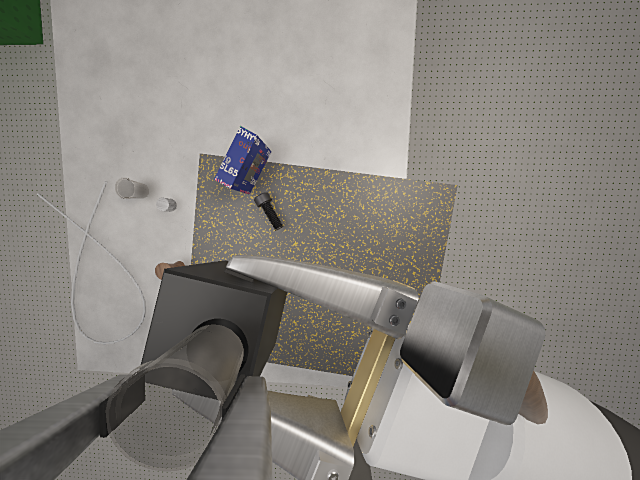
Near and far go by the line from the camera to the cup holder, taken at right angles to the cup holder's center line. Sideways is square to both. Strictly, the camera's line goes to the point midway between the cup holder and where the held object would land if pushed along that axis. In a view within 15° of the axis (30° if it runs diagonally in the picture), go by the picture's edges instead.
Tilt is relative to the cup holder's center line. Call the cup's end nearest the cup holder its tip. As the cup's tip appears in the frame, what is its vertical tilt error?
Tip tilted up

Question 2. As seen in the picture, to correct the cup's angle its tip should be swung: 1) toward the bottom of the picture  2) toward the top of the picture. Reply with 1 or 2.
1

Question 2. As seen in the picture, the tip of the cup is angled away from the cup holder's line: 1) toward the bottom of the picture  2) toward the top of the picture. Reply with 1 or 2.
2
